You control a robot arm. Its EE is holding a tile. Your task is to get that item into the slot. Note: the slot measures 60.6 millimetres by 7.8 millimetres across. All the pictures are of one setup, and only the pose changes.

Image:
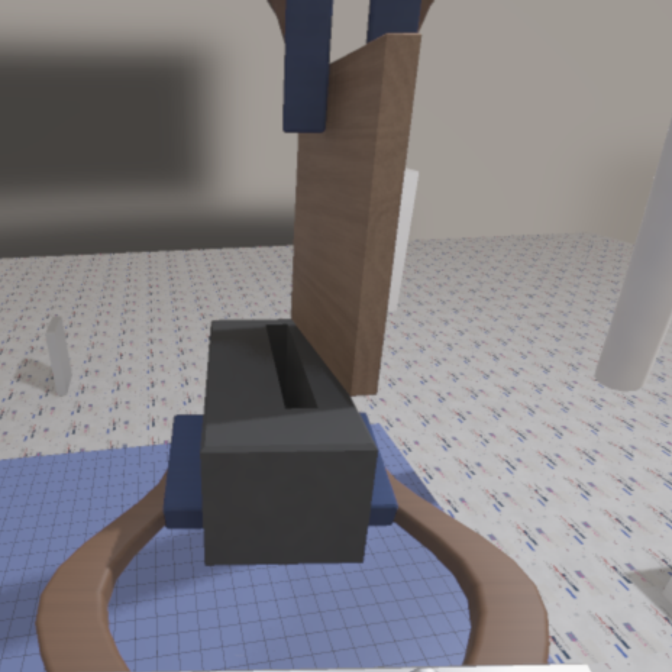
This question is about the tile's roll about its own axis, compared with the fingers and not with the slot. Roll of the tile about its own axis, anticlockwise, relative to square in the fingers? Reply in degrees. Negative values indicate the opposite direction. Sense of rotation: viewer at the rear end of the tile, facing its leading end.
15.6

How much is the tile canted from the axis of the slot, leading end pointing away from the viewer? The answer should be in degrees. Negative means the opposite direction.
0.0

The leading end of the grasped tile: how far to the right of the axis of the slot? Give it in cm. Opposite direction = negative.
1.09

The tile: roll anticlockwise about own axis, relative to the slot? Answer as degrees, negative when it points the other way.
6.6

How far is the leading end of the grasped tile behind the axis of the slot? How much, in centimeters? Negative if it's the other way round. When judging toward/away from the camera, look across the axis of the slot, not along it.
0.20

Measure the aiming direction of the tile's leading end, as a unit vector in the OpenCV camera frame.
[0.01, 0.91, 0.40]

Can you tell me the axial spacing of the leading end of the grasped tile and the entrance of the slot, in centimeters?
0.25 cm

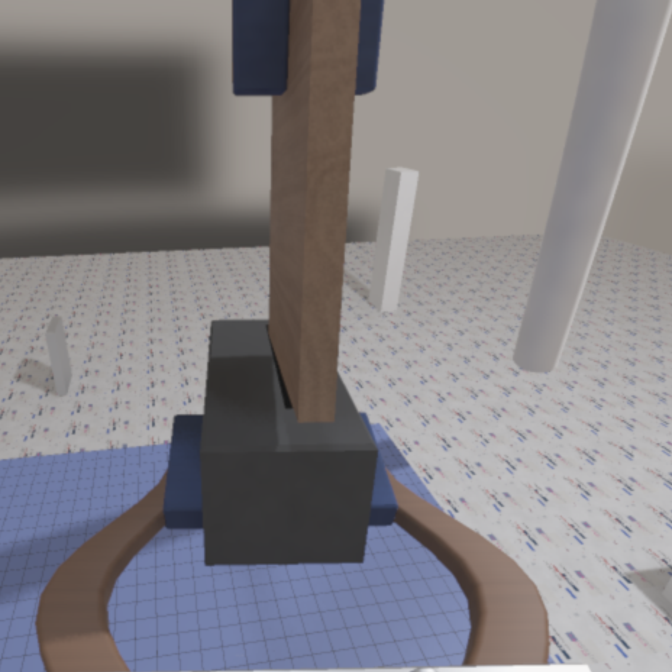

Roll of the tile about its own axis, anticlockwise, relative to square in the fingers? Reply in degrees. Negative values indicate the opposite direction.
0.0

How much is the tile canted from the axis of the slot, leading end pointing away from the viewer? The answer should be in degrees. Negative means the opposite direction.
-4.6

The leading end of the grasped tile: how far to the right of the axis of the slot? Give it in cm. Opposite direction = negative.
0.18

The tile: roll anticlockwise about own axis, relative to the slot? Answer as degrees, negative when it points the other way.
0.2

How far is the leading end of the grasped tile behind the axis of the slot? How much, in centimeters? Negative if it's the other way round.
-2.63

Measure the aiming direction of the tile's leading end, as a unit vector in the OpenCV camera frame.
[0.01, 0.94, 0.33]

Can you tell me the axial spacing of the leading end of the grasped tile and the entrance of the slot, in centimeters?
0.88 cm

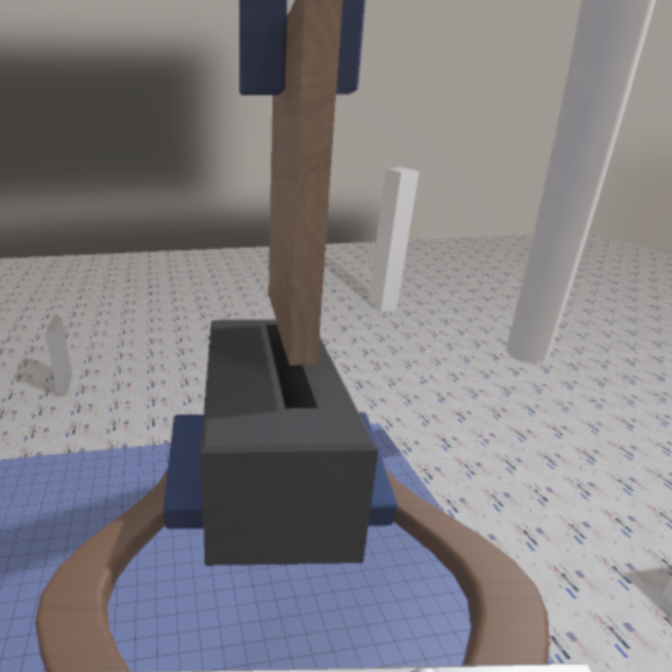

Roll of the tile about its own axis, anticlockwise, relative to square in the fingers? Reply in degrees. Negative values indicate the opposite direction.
0.0

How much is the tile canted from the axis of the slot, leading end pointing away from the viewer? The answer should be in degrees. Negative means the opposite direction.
0.0

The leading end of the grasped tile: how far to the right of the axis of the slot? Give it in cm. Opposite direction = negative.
0.00

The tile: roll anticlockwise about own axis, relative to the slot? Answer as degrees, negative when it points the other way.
0.0

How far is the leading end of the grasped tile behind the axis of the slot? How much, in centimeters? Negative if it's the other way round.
0.00

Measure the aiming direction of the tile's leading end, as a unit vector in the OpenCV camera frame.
[0.01, 0.91, 0.40]

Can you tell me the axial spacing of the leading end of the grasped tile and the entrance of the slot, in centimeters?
1.07 cm

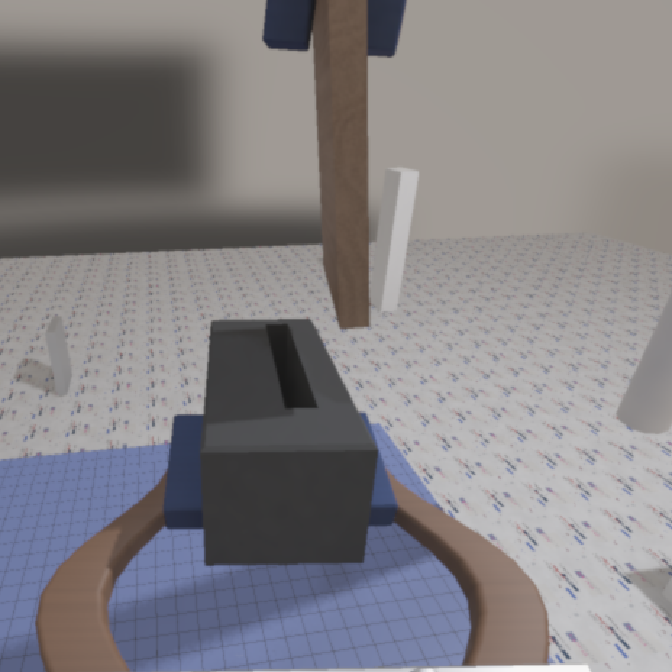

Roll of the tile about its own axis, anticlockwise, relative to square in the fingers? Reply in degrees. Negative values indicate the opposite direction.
8.6

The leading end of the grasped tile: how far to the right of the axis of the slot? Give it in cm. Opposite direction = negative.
1.41

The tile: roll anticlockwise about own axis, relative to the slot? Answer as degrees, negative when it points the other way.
-7.0

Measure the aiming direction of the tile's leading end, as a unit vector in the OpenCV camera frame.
[0.12, 0.91, 0.40]

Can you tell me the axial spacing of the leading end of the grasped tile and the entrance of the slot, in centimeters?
1.95 cm

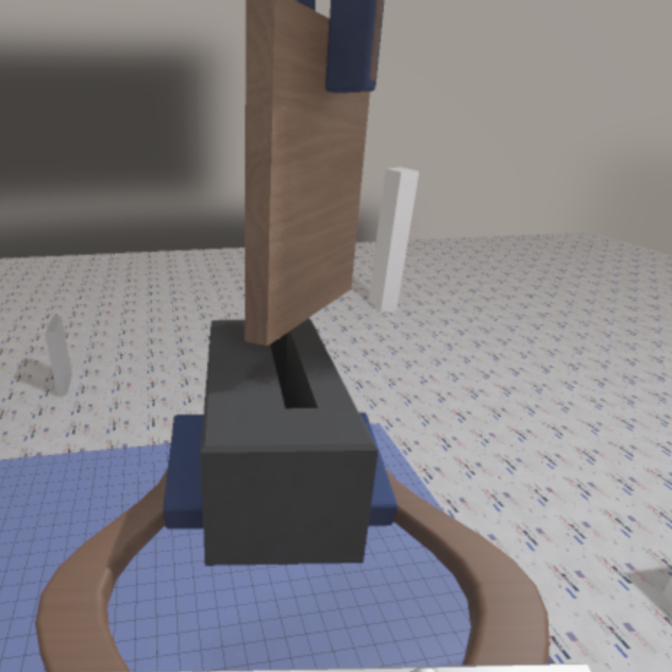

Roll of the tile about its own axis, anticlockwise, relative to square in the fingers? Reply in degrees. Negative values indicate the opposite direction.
0.0

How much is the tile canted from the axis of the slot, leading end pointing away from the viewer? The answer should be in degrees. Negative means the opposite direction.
0.7

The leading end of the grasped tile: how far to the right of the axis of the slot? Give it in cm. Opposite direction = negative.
0.49

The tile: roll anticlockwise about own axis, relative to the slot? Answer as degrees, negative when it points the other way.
-33.1

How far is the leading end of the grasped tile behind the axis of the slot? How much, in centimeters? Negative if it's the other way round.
0.86

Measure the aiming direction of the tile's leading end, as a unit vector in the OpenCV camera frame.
[0.01, 0.91, 0.42]

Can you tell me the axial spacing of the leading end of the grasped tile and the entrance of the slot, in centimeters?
1.13 cm

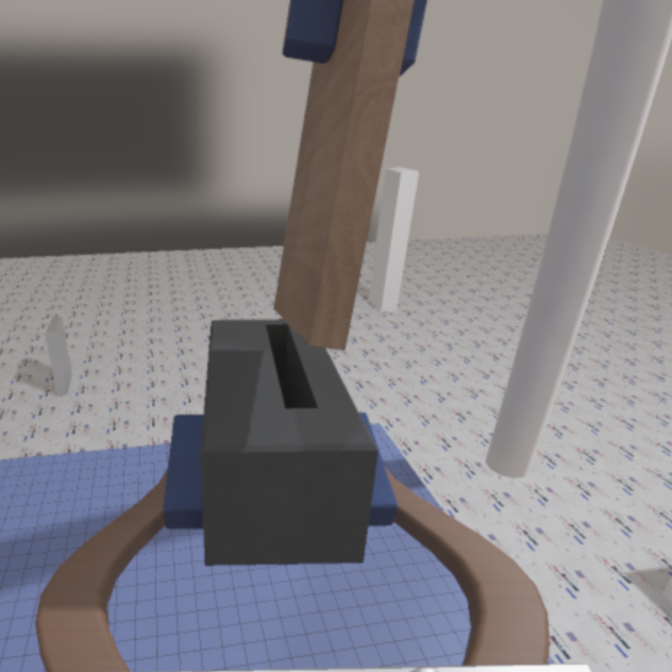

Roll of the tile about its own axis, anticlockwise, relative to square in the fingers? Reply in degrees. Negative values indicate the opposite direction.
0.0

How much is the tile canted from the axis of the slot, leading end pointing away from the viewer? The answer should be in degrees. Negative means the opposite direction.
-12.2

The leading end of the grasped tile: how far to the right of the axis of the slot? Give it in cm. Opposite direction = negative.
0.31

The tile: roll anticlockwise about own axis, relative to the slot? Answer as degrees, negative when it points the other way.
0.0

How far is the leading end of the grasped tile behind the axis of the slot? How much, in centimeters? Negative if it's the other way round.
-2.11

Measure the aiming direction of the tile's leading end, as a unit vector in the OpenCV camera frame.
[-0.14, 0.97, 0.22]

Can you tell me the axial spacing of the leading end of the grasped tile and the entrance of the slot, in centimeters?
1.73 cm

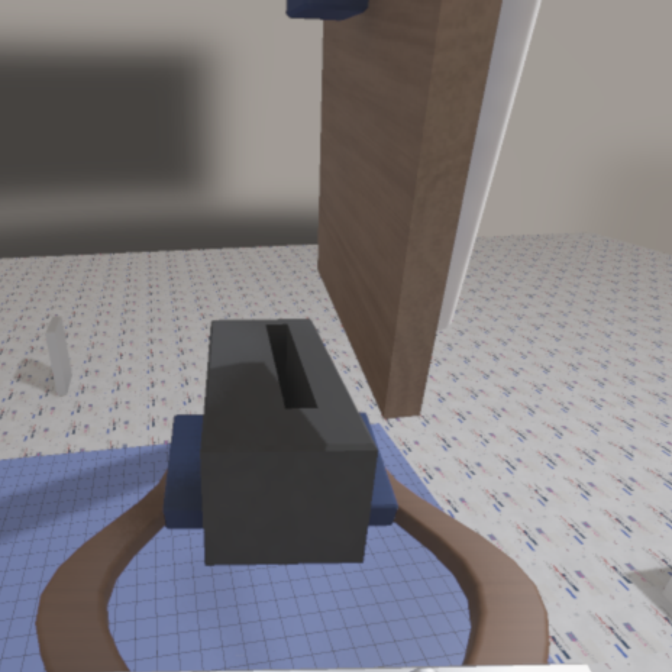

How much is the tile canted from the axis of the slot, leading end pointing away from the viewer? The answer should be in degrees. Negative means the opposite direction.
13.7

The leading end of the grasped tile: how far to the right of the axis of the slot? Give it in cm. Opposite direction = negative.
1.70

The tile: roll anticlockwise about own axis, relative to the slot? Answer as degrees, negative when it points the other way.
1.8

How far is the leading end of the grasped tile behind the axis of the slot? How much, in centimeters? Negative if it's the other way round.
-2.48

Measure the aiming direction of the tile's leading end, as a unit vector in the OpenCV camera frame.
[0.08, 0.80, 0.60]

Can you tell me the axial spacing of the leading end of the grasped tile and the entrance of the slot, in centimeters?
1.87 cm

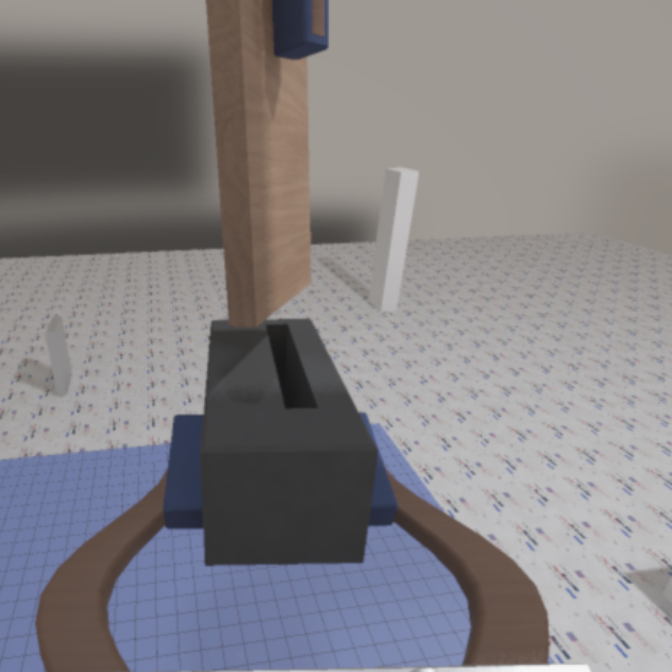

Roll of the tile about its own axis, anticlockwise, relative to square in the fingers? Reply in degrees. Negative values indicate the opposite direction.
29.1

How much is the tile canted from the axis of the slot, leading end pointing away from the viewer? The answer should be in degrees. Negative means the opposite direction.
-5.5

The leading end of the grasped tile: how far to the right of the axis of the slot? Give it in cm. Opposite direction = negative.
-0.30

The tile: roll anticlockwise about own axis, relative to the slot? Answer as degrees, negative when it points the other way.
-20.6

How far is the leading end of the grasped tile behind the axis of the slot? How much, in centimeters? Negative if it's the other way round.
-0.18

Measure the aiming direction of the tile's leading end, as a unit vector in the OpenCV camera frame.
[0.07, 0.95, 0.31]

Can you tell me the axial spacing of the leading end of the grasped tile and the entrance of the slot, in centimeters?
1.74 cm
